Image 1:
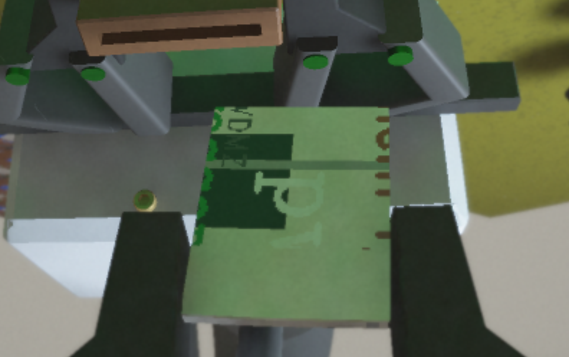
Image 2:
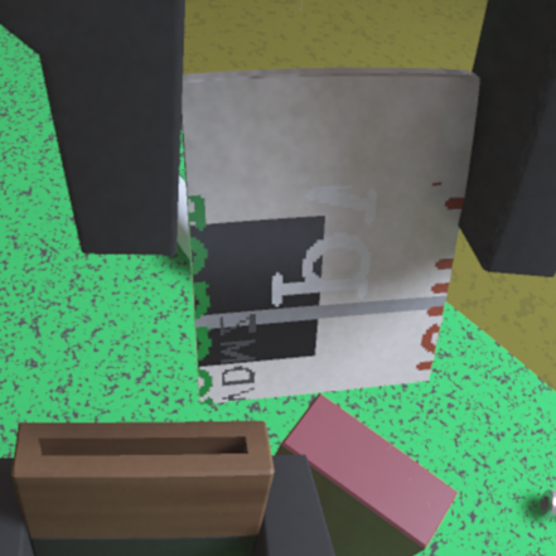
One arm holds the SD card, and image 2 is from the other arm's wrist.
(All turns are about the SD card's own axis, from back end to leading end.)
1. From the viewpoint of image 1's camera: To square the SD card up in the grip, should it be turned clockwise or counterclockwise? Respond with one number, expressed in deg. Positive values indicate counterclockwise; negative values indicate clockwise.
-4

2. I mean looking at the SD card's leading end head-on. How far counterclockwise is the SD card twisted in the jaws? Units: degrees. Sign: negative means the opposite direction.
-4

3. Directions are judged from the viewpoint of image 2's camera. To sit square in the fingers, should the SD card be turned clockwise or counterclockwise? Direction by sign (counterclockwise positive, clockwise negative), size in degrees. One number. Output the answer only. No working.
-4
